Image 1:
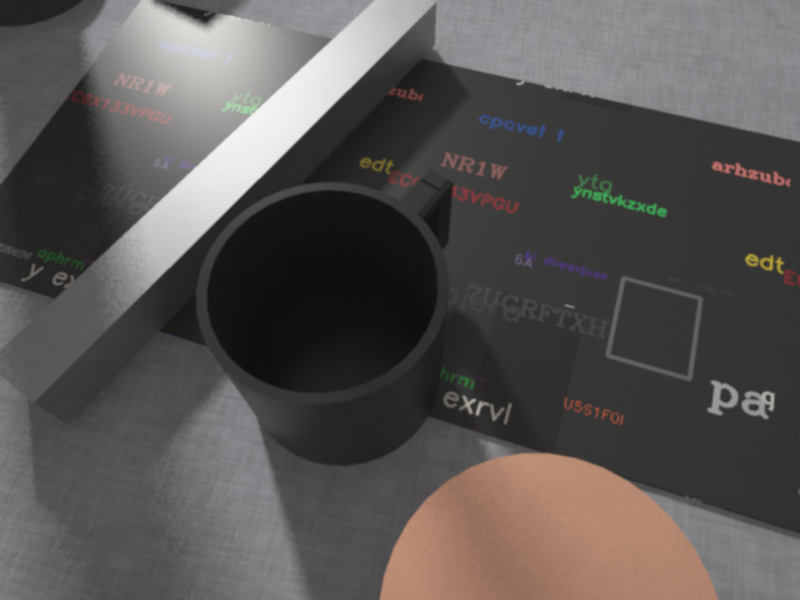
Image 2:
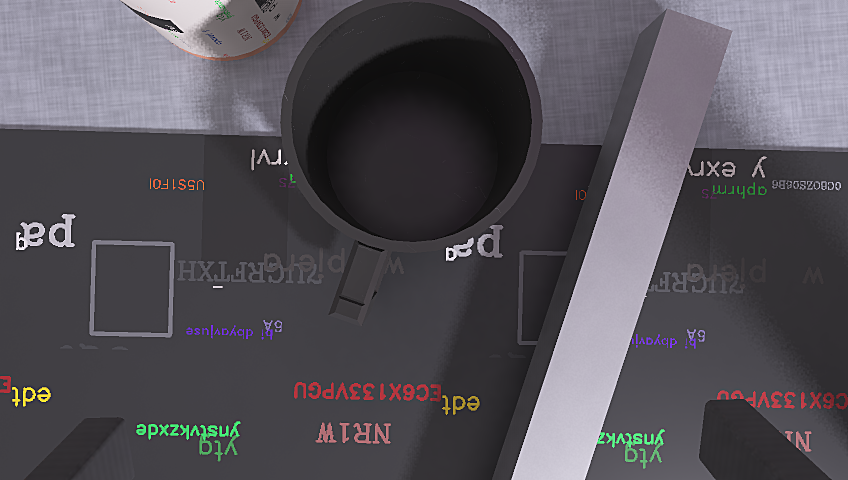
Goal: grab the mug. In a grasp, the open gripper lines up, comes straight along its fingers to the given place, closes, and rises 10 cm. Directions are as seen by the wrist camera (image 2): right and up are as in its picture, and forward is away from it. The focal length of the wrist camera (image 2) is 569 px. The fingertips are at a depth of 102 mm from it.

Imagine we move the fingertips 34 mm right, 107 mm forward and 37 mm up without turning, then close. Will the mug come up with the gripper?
No.

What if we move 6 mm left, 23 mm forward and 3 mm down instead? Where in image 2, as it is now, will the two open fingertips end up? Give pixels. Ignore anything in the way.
[157, 422] and [624, 408]
